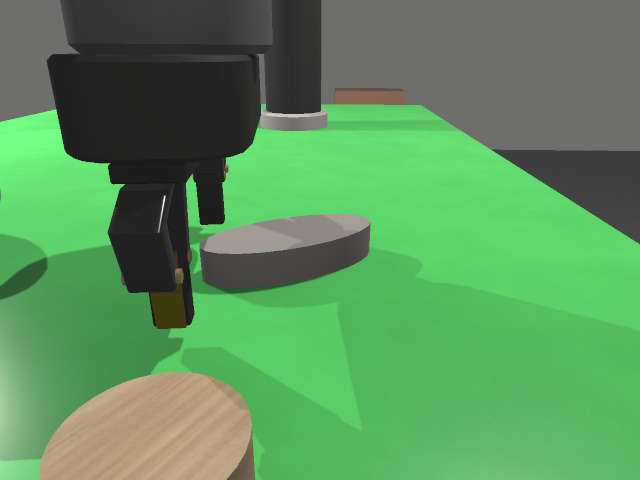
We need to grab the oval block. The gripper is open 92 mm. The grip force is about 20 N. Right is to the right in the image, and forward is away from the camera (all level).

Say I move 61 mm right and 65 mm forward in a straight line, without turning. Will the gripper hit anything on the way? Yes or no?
Yes
